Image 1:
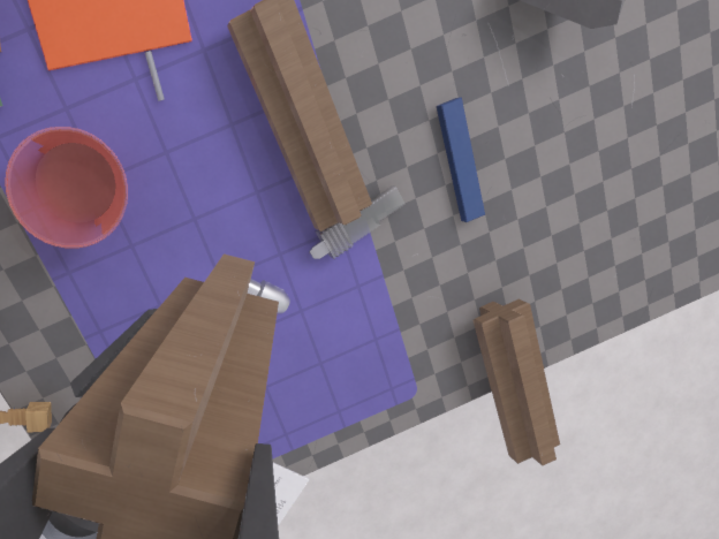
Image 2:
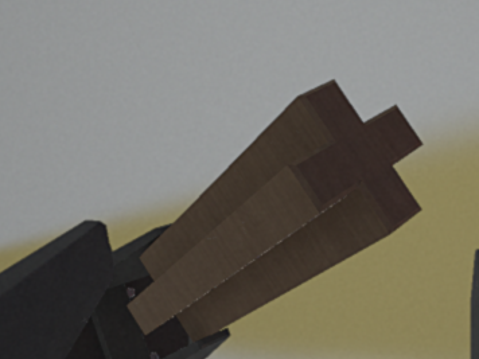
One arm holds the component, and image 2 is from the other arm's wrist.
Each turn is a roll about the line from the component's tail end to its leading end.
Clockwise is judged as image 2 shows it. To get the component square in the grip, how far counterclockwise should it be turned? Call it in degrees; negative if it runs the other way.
-12
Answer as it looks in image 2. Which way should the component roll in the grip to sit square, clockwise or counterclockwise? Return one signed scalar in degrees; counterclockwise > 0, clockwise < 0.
-12
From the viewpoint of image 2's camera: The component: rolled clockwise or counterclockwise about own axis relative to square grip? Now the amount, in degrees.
counterclockwise, 12 deg
